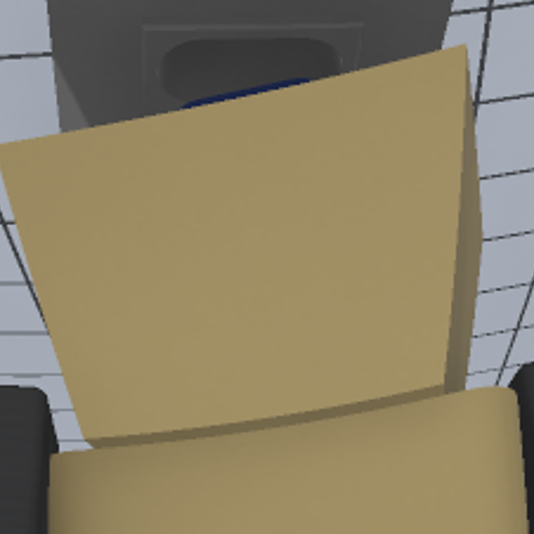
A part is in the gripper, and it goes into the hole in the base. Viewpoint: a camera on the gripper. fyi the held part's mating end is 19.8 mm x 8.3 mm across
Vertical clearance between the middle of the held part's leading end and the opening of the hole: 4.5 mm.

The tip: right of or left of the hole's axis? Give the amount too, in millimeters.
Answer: 0 mm

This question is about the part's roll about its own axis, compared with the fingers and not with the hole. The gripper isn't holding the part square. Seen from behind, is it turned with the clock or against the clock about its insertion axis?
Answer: It's turned against the clock.

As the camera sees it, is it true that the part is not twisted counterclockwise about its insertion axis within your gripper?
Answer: No

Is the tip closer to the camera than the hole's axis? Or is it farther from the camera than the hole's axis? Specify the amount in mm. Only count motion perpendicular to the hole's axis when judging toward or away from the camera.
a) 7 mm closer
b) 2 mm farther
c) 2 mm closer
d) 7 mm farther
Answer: b

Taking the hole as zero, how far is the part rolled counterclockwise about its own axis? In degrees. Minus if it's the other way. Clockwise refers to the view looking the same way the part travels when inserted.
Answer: +17

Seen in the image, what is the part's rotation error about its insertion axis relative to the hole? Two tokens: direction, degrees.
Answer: anticlockwise 17

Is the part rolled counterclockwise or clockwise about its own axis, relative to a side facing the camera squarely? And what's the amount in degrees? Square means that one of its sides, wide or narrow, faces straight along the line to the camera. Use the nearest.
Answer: counterclockwise, 9°

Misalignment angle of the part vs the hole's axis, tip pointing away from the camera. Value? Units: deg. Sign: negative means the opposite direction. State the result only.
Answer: 0

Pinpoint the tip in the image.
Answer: [251, 111]

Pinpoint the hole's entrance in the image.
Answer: [250, 72]

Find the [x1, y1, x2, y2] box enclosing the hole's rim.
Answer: [158, 37, 342, 104]

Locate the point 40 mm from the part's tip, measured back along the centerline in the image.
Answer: [280, 422]

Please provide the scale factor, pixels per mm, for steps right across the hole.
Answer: 8.3

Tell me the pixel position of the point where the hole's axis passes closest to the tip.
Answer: [253, 99]

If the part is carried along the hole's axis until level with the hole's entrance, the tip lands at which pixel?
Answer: [248, 84]
